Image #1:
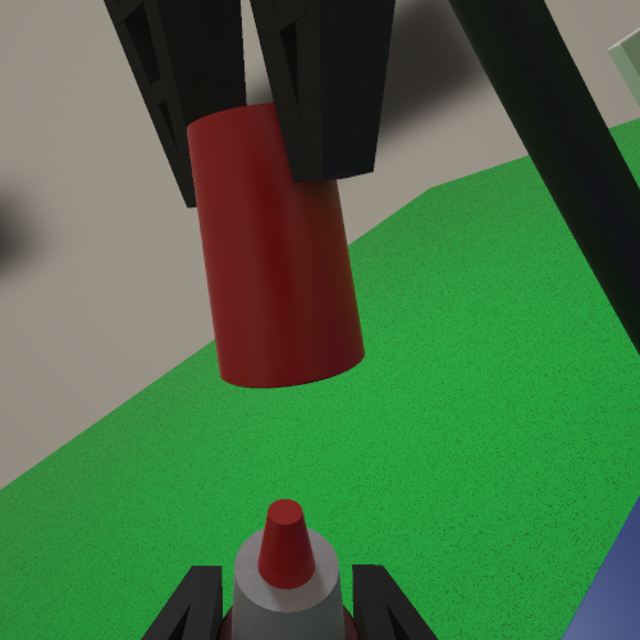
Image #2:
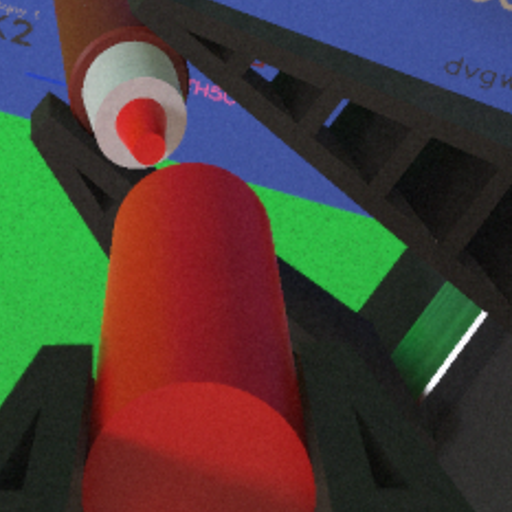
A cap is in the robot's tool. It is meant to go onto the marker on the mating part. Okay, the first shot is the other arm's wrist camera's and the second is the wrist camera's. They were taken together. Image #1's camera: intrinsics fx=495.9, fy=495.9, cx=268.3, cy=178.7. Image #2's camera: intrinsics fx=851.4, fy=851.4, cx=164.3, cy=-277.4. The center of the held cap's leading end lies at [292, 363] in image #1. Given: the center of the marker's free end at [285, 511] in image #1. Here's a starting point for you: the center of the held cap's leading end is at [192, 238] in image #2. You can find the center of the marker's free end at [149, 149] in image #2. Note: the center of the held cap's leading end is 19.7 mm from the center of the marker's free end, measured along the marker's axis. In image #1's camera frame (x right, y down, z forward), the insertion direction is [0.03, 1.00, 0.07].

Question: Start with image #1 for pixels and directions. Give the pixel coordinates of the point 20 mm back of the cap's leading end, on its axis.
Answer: [268, 202]
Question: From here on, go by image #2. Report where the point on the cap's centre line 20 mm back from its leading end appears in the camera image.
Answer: [195, 383]
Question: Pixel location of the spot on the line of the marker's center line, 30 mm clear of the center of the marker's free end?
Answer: [199, 311]
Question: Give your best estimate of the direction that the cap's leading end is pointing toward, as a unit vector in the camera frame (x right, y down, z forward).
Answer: [0.02, -0.04, 1.00]
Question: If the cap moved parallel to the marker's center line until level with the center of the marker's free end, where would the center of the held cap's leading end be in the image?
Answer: [160, 144]
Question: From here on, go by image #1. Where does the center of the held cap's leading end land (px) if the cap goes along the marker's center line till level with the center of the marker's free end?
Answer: [296, 516]
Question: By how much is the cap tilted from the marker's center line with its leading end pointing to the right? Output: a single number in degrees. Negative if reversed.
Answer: 7
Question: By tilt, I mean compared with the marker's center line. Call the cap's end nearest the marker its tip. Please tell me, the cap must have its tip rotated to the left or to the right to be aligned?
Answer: To the left.
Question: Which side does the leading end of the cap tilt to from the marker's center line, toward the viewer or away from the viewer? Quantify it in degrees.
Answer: 9° toward
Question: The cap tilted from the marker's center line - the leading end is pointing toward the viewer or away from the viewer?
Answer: toward
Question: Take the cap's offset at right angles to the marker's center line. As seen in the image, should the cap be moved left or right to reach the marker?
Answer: Left
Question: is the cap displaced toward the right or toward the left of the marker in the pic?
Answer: toward the right
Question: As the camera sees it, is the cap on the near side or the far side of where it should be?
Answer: the near side
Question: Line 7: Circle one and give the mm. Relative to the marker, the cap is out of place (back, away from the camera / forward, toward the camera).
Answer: Forward, toward the camera, 0.8 mm
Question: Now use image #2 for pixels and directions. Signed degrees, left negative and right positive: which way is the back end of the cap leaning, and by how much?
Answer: -11°
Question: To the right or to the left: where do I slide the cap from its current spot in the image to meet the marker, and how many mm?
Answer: To the left, 1.6 mm
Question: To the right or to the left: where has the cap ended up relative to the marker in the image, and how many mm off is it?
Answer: To the right, 1.6 mm
